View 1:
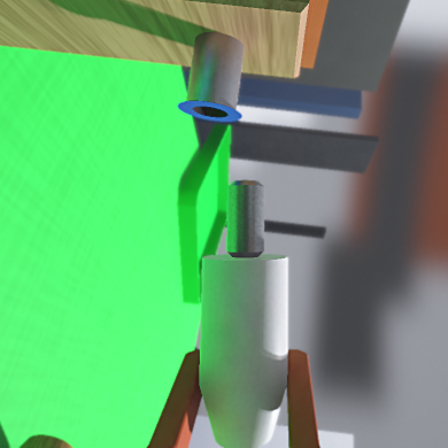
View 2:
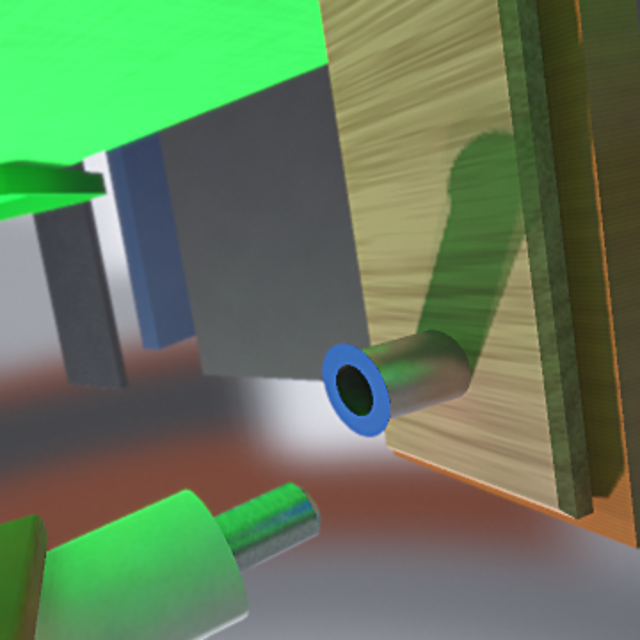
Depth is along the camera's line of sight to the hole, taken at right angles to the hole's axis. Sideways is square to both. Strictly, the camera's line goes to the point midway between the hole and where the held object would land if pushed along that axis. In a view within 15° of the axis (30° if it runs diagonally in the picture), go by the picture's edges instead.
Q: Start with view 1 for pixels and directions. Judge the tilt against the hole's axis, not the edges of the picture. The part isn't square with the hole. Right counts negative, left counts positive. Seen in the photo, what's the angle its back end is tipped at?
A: -7°
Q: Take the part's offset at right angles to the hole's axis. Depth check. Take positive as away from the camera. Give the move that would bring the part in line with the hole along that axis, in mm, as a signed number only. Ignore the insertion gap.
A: +6.8
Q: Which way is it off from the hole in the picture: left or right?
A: Right
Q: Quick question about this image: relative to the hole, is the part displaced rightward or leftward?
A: It's displaced rightward.
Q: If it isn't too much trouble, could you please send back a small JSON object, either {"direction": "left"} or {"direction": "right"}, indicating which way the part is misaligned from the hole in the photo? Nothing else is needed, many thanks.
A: {"direction": "right"}
